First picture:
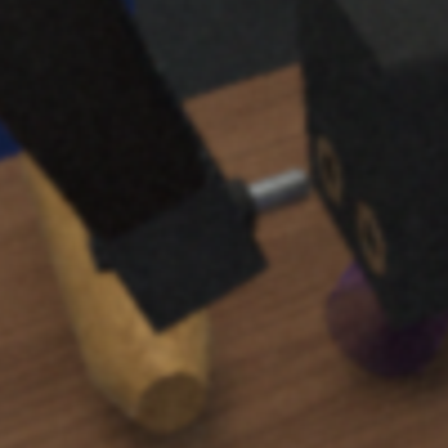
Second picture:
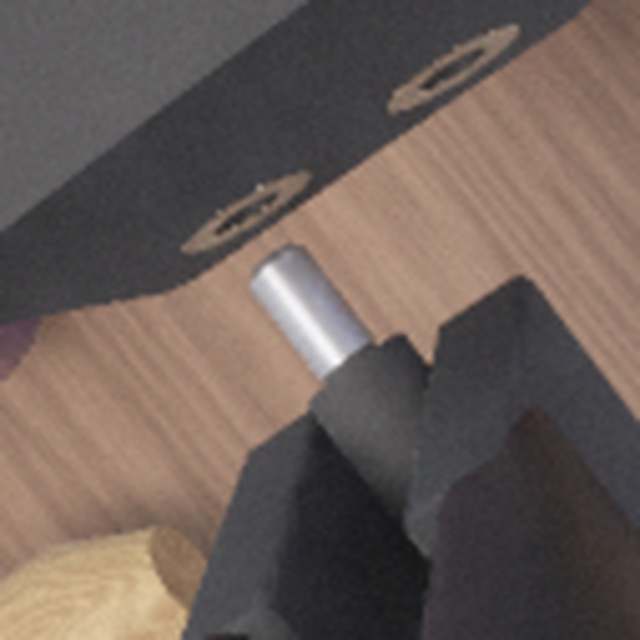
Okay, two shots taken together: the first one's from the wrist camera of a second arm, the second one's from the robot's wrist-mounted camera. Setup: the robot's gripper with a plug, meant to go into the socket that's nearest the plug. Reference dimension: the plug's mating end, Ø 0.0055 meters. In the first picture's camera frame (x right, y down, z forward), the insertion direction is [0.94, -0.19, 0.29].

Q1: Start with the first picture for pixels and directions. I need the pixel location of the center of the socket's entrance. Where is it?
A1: [329, 169]
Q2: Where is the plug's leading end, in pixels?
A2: [307, 183]
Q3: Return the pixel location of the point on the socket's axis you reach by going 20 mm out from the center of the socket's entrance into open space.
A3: [214, 200]
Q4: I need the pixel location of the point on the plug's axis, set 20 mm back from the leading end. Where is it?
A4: [196, 221]
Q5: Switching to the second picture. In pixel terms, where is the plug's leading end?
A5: [270, 258]
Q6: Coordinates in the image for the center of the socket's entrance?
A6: [247, 212]
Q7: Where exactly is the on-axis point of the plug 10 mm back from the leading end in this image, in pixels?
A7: [347, 358]
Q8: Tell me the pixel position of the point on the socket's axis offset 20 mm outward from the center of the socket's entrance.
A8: [384, 431]
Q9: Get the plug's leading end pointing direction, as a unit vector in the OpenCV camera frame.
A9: [-0.61, -0.79, 0.01]
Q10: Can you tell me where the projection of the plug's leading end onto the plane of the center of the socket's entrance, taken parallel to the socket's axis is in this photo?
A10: [246, 220]
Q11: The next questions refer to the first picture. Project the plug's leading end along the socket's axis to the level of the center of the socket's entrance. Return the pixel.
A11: [328, 178]
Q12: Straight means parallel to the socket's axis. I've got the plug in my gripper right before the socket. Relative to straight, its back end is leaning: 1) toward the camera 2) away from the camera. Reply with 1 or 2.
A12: 1
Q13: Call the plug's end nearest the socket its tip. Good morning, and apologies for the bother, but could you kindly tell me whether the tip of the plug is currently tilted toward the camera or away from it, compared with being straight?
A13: Away
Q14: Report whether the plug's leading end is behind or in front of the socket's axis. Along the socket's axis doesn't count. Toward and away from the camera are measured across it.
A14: Behind
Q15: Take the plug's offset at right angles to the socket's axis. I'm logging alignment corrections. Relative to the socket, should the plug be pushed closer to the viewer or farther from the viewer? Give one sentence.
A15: It should be pushed closer to the viewer.
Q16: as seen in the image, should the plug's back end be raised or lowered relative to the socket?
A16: it should be raised.
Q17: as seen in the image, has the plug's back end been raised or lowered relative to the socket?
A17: it's been lowered.
